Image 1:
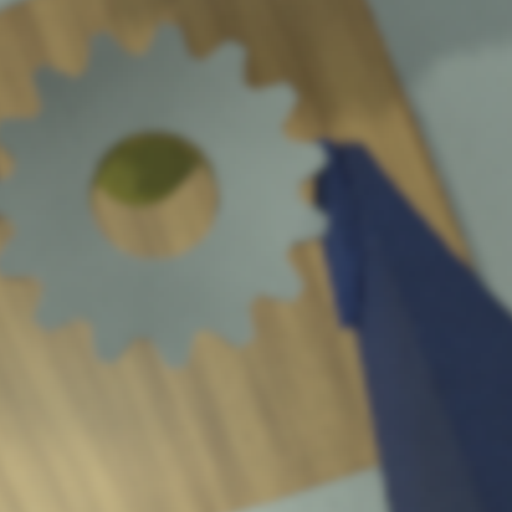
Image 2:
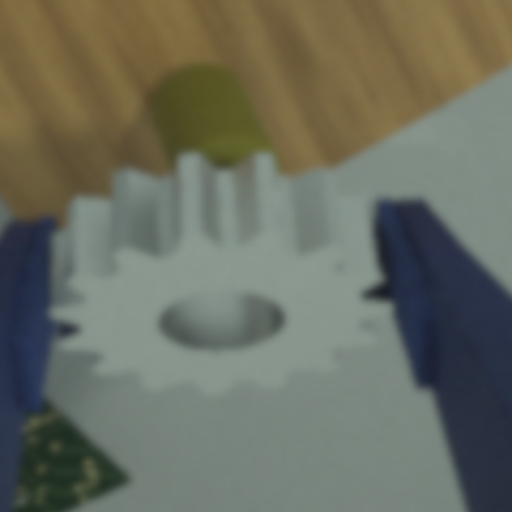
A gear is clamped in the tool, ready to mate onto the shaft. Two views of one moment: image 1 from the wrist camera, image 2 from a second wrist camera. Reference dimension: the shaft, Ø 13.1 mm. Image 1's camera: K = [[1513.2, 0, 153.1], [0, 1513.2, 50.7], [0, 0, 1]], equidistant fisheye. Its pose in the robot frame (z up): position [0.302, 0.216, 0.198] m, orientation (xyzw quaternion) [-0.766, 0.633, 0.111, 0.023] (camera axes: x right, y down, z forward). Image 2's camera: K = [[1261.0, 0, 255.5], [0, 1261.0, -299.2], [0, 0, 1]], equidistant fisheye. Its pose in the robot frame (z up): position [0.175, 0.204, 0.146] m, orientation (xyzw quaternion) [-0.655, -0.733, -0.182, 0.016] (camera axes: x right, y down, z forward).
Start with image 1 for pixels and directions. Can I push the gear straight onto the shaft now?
Not yet. Swing the gear's rear end 11° left and 18° toward the bottom of the picture, pivoting on its leading end. Shift the gear 5 mm left and 3 mm toward the top of the picture. Then guide it straight on.
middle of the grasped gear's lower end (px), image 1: [154, 203]
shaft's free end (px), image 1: [134, 156]
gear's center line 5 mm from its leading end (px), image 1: [154, 199]
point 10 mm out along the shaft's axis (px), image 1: [115, 171]
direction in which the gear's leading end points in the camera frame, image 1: [0.00, 0.20, 0.98]
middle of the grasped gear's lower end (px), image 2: [217, 247]
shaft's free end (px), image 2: [233, 186]
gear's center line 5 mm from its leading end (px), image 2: [219, 285]
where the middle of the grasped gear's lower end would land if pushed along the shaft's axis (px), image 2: [189, 177]
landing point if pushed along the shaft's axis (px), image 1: [178, 180]
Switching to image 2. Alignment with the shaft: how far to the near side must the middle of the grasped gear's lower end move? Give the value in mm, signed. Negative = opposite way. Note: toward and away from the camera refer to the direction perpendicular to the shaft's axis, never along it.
-4
